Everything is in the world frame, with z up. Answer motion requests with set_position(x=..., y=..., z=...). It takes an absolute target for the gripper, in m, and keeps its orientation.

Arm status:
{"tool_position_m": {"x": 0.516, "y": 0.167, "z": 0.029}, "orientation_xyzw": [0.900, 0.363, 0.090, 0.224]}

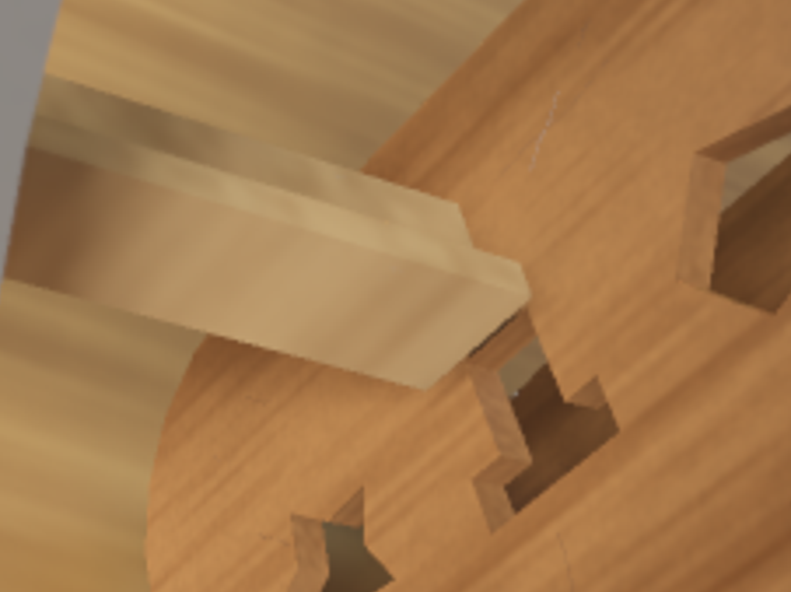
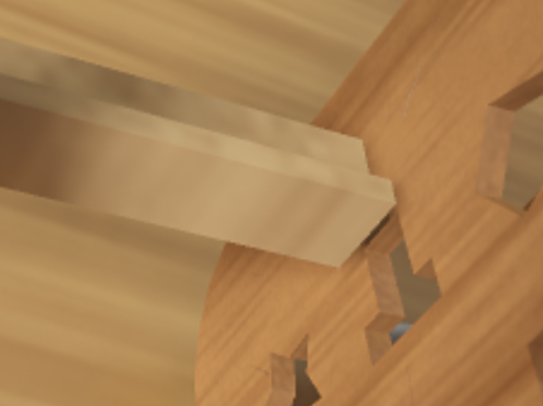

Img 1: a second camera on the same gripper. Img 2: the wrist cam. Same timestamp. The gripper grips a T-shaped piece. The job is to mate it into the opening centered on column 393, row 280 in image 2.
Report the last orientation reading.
[0.900, 0.363, 0.090, 0.224]
